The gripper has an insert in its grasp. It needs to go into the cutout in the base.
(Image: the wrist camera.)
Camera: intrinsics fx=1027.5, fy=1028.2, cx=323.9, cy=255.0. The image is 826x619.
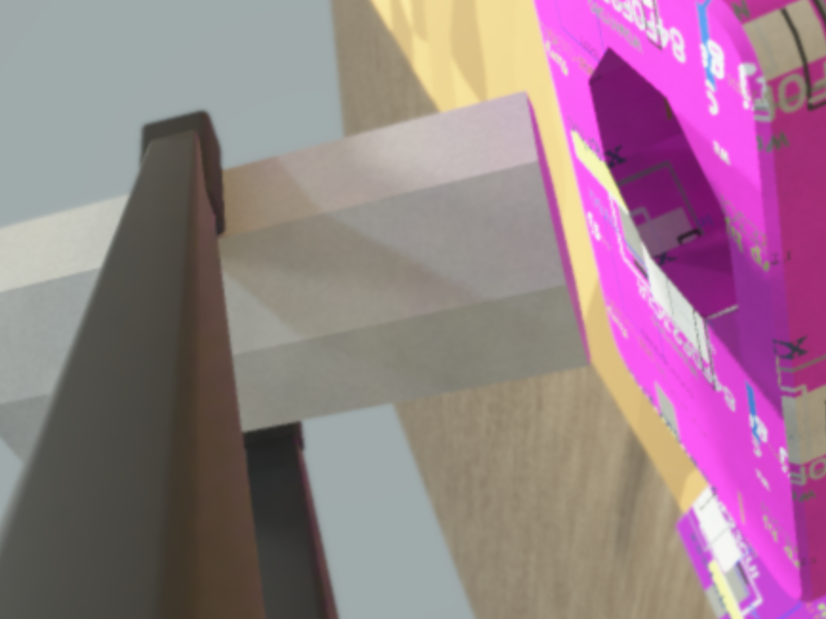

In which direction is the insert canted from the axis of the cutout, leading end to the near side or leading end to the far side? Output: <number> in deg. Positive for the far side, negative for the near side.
-13
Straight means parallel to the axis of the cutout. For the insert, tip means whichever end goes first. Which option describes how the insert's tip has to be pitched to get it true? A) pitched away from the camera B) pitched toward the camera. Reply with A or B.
A
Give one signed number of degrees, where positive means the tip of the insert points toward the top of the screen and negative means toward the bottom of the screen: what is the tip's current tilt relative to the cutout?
-11
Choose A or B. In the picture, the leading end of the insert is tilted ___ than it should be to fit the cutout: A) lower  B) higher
A
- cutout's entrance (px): (657,187)
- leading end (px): (559,229)
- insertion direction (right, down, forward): [0.92, -0.40, -0.02]
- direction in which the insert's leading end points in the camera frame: [0.94, -0.22, -0.26]
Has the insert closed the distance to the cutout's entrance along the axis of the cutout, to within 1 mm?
no
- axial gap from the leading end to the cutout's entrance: 12.8 mm
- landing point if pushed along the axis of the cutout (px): (657,187)
